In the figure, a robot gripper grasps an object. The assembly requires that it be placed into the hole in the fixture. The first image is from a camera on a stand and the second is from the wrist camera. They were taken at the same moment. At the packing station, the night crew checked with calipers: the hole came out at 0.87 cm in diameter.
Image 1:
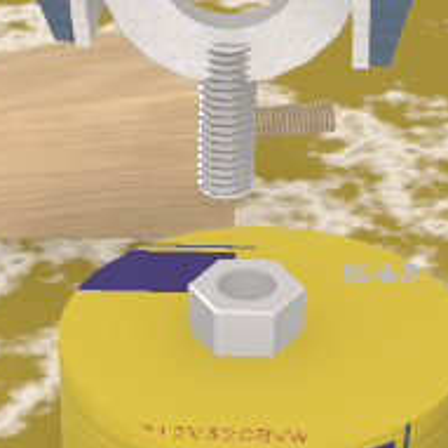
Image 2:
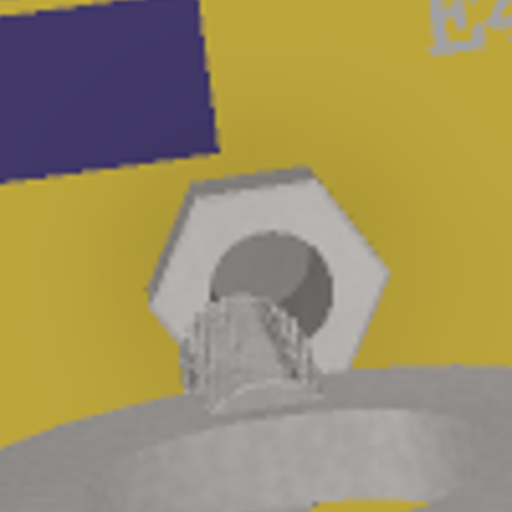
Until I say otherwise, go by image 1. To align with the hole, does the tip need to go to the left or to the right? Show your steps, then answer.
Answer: Tip at (226, 186), hole at (246, 284)
Gap along the axis ≈ 15.9 mm
Pushed straight in, it lands at (223, 285)
Its miss has a component of 22.6 px to the left
Scale that way ≈ 6.93 px/mm
Offset = 22.6 / 6.93 = 3.3 mm
Final answer: Right
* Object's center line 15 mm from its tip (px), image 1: (228, 86)
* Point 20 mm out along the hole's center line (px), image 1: (250, 159)
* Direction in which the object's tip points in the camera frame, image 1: [0.03, 0.77, 0.64]
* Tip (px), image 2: (242, 354)
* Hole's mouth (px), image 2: (271, 292)
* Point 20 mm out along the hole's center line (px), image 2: (300, 357)
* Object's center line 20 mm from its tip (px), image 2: (268, 440)
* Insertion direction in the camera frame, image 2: [-0.04, 0.02, 1.00]
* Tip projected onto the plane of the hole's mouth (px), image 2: (225, 303)
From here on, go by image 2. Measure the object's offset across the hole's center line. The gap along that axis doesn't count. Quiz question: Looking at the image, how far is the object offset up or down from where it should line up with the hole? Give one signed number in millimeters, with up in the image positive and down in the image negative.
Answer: -0.7 mm
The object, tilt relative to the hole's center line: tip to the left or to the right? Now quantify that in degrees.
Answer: 0°
